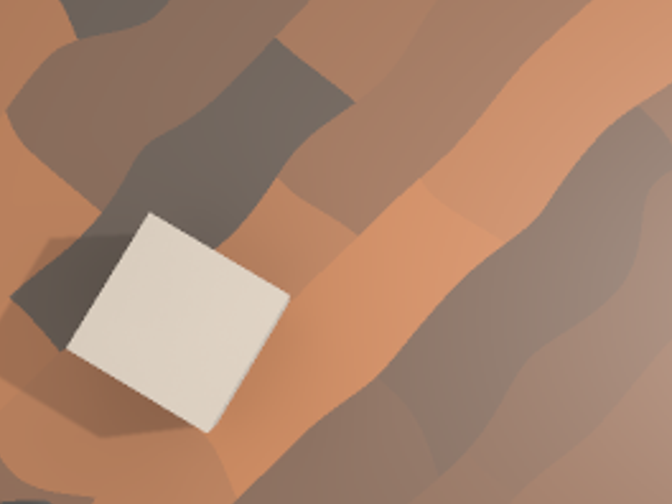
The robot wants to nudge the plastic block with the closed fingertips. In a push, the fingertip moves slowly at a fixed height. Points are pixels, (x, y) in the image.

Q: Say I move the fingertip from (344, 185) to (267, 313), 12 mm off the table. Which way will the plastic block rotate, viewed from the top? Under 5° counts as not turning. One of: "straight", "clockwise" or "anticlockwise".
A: clockwise
